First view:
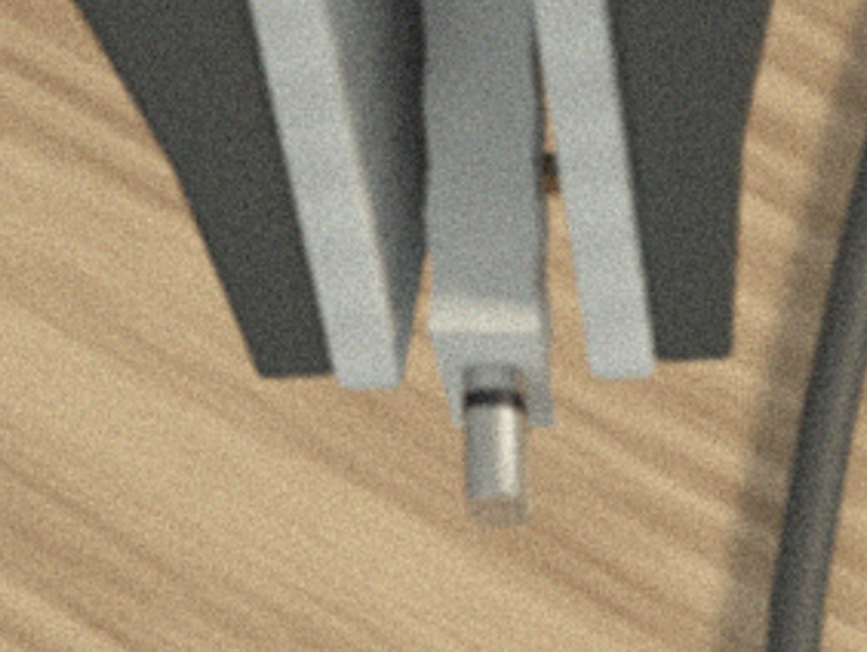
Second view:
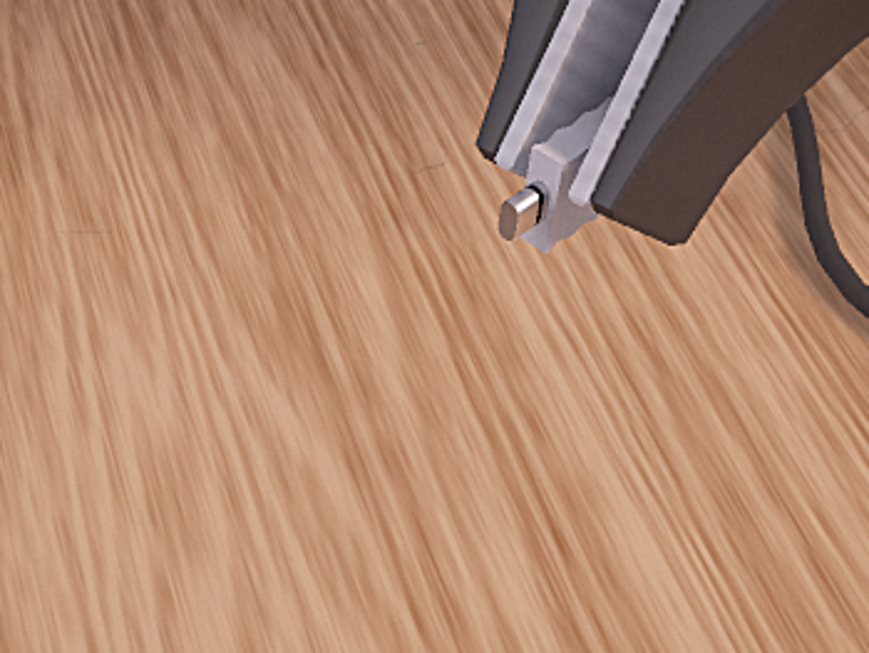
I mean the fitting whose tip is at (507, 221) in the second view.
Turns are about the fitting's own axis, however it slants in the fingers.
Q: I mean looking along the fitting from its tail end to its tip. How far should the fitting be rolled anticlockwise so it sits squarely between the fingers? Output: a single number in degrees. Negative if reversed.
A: -6

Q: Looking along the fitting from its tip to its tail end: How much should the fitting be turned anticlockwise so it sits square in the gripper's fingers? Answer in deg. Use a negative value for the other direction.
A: +6

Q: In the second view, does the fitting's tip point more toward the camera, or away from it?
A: Toward
